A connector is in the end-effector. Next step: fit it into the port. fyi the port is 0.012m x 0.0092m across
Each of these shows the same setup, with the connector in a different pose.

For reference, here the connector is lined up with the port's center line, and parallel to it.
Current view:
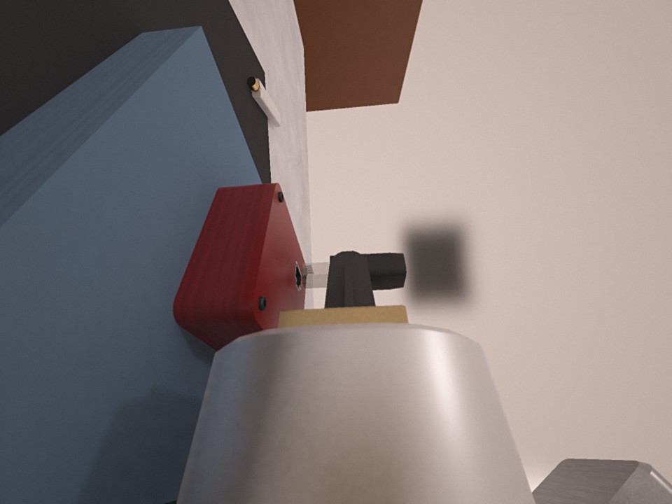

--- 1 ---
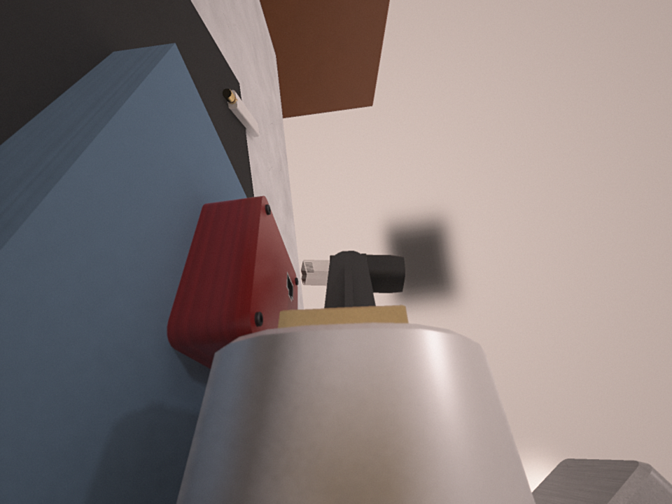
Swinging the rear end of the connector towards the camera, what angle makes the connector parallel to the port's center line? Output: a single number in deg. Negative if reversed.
-6

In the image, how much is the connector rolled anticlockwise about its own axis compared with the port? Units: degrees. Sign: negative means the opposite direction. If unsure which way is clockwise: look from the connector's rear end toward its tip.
-5

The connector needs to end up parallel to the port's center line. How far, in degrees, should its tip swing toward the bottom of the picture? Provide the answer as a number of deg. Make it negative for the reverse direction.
+8

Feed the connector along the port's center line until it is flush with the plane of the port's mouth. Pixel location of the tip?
(289, 274)

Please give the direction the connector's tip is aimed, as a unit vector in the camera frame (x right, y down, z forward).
[-0.99, -0.01, 0.12]

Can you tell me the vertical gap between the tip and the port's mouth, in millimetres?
7.2

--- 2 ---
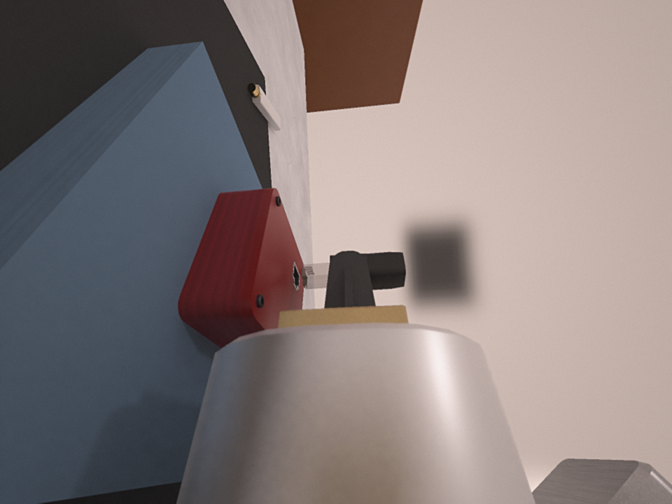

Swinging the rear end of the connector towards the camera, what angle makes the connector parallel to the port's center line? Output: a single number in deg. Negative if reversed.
-2

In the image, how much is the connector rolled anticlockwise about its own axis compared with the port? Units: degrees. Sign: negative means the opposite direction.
0

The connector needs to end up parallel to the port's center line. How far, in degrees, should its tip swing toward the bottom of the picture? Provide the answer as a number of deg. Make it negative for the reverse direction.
-1

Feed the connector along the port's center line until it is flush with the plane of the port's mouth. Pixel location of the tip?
(294, 277)

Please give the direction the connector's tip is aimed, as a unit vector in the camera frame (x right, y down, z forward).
[-0.99, 0.08, 0.11]

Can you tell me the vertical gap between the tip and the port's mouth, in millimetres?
5.1

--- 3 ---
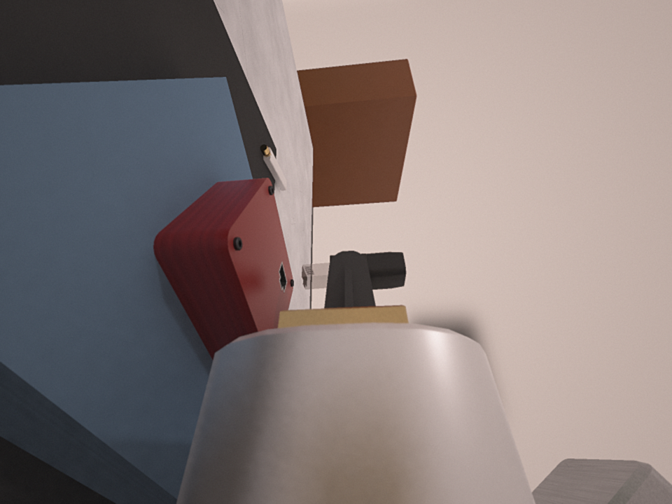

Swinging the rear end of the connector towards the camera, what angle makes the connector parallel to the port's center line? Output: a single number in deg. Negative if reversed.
-2

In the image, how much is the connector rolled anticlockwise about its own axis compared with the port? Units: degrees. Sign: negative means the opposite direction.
+21

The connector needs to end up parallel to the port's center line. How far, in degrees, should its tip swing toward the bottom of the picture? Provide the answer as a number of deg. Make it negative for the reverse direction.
-1

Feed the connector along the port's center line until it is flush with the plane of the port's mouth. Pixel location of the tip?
(281, 278)

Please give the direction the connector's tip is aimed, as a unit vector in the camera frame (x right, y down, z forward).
[-0.99, 0.08, 0.10]

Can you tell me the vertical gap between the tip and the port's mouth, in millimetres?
11.1

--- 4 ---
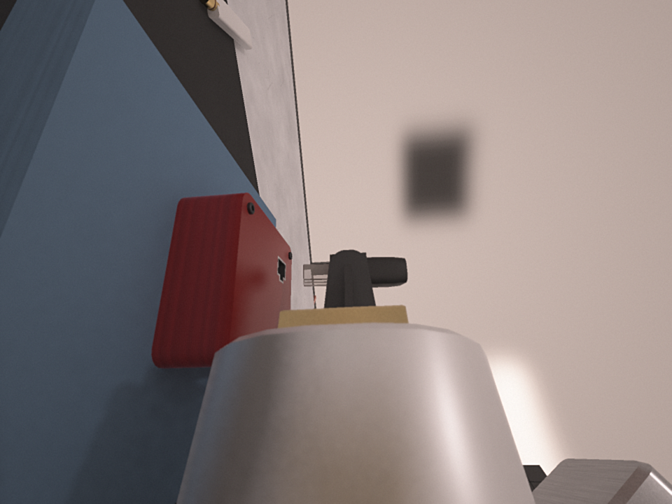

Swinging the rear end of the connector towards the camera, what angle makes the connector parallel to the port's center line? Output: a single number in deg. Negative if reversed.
+10

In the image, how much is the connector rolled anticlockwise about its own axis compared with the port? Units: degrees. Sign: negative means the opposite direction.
+3

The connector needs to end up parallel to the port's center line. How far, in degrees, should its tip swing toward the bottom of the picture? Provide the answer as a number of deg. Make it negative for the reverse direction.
+2

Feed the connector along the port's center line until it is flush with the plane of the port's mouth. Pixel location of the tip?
(281, 275)

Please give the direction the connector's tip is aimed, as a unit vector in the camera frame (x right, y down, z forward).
[-1.00, 0.01, -0.09]

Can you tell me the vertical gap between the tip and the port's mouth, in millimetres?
10.5

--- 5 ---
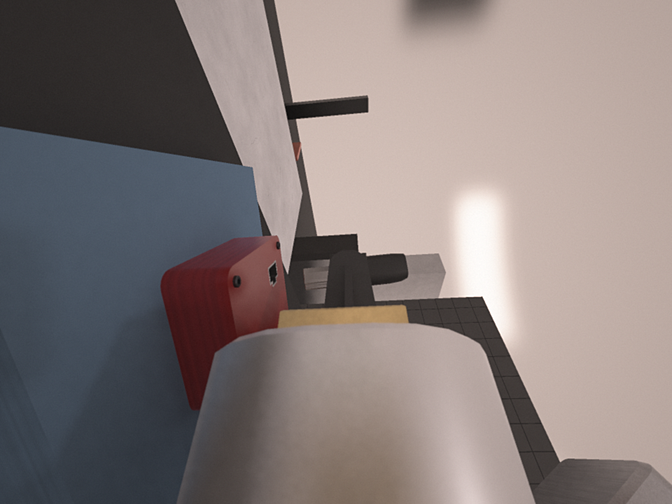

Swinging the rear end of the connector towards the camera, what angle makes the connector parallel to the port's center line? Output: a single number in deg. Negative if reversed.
+8

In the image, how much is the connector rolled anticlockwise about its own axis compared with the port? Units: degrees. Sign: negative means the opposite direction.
-29

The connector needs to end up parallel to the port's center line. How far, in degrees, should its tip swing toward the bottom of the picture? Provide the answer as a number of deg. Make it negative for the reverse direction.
-3

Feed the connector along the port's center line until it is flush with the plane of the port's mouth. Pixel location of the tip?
(270, 279)

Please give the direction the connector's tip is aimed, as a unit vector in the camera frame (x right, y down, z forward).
[-0.99, 0.10, -0.07]

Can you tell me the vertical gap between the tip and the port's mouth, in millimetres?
16.3

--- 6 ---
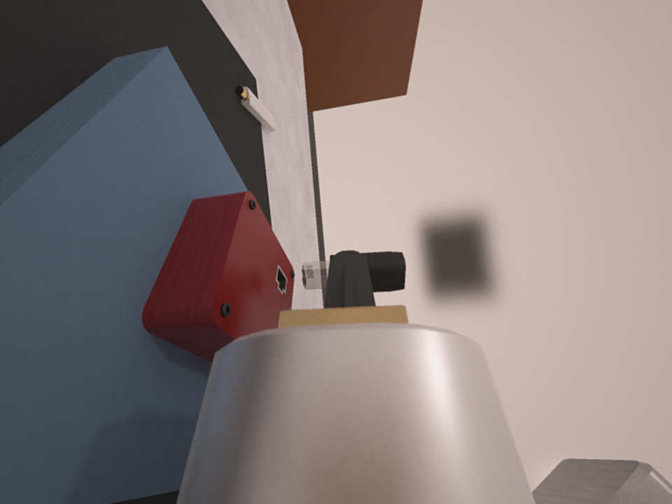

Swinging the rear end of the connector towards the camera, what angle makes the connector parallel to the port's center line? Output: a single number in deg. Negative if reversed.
+4

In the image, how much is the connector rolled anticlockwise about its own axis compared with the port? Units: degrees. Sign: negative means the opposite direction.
-23

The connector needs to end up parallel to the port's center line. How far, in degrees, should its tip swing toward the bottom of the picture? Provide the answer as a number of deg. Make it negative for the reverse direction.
+2

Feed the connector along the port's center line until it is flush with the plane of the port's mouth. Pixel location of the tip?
(280, 278)

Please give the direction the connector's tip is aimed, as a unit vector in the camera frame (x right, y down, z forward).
[-1.00, 0.06, 0.07]

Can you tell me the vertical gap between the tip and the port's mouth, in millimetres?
11.9

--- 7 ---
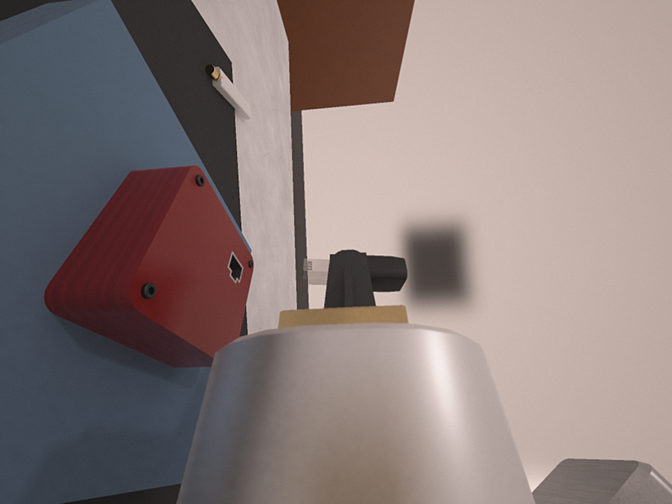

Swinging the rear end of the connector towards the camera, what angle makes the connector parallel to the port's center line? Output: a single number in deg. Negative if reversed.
+9

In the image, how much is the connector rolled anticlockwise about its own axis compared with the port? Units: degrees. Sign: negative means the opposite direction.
0

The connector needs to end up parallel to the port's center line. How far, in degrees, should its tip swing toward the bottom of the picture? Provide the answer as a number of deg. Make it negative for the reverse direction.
+5

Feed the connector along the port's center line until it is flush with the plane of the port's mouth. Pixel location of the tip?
(240, 274)

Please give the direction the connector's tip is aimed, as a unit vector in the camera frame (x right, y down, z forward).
[-1.00, -0.04, -0.08]

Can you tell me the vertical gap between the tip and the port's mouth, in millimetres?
30.0
